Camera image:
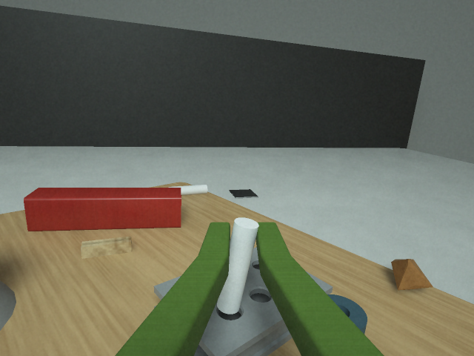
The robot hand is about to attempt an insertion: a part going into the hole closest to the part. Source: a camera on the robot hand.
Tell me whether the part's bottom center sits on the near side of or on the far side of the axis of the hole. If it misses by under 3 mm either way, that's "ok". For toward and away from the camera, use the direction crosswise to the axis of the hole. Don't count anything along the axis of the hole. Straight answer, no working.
ok
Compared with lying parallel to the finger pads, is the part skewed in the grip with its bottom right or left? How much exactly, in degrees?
Left, 11°
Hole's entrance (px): (230, 310)
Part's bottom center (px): (228, 305)
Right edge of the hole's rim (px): (242, 311)
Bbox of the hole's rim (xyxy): [218, 302, 242, 318]
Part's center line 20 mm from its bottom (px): (235, 270)
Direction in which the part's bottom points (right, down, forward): [-0.19, 0.94, 0.27]
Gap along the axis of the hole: 2 mm
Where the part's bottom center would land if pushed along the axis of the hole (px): (227, 309)
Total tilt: 8°
